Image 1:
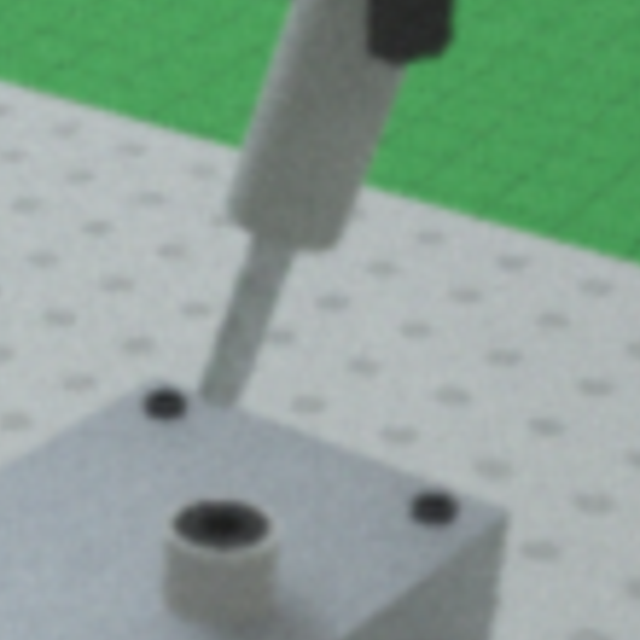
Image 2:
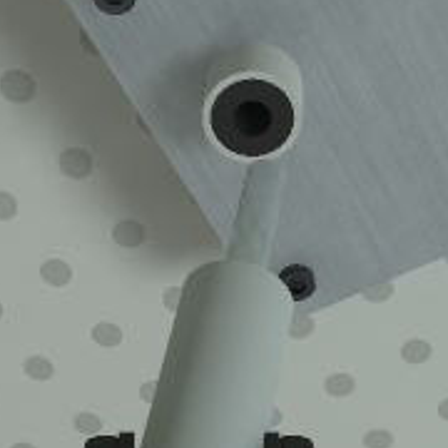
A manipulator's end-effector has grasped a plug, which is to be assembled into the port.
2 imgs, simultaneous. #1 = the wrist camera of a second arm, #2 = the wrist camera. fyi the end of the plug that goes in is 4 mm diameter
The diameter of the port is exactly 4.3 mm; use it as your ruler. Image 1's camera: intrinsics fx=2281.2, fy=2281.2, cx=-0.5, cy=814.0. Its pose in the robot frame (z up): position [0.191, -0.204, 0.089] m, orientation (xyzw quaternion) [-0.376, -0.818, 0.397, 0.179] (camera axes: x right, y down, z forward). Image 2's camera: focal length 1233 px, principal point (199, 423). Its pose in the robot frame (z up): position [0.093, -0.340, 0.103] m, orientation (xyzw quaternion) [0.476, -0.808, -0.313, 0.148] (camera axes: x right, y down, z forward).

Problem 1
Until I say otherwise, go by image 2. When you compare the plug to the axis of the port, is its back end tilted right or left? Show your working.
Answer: Tip at (267, 170)
30 mm back along its center line: (214, 400)
If it were straight, that would be at (261, 347)
The difference has a component of 45.1 px left
At about 11.73 px/mm, that's 45.1 / 11.73 = 3.8 mm
Its back end leans asin(3.8 / 30) = 7° that way, so its tip points right
Answer: Left

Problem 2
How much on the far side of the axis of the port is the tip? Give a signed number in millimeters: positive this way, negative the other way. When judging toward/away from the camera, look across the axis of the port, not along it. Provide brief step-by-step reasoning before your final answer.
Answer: Image 2: tip at (267, 170), port at (252, 118)
Image 1: tip at (217, 399), port at (221, 525)
Let g be the gap along the axis, d the offset away from image 2's camera, and s the offset to the right in image 2
s ≈ 1.8 mm
In image 2 it looks 5.0 mm out along the axis: 0.45 g + 0.89 d - 0.01 s = 5.0
In image 1 it looks 11.1 mm out along the axis: 0.86 g + 0.22 d + 0.47 s = 11.1
Solving: g = 12.0 mm, d = -0.4 mm
Answer: -0.4

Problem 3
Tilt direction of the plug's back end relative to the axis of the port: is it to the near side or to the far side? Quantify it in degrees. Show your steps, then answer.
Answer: If it were straight, the plug would be seen about 29° from end-on
It's seen about 42° from end-on
Its back end leans 42 - 29 = 13° to the far side, so its tip points to the near side
Answer: Far side, 13°

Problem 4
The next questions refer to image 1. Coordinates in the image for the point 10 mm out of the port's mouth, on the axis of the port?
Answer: (227, 429)

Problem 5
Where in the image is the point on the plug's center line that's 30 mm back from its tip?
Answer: (330, 88)

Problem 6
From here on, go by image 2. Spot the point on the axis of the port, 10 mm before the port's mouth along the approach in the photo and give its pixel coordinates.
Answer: (249, 162)

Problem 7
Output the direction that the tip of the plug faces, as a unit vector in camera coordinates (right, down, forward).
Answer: [0.19, -0.79, 0.58]

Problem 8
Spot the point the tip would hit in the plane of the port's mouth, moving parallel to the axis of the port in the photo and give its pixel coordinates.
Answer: (269, 115)

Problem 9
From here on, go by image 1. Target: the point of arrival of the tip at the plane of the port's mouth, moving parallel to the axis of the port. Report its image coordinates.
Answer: (210, 516)
